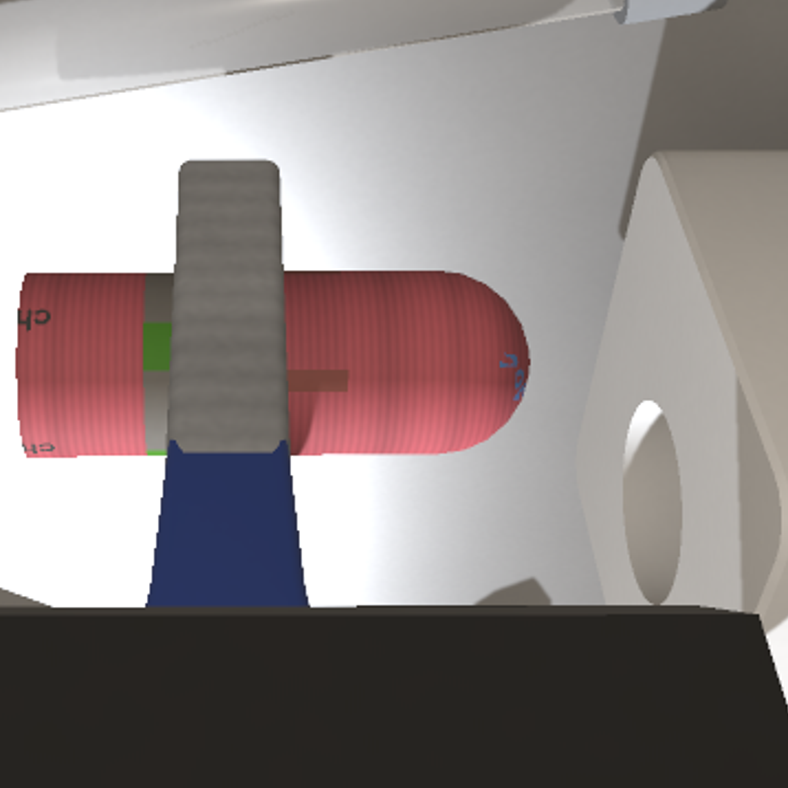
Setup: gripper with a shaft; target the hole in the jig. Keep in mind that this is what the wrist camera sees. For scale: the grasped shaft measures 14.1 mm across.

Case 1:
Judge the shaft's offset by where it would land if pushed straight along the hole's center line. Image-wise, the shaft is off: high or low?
High
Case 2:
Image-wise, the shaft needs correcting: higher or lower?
Lower
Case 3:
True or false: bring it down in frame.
True
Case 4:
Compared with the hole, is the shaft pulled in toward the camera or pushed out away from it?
Pulled in
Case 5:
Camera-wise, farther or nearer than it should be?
Nearer
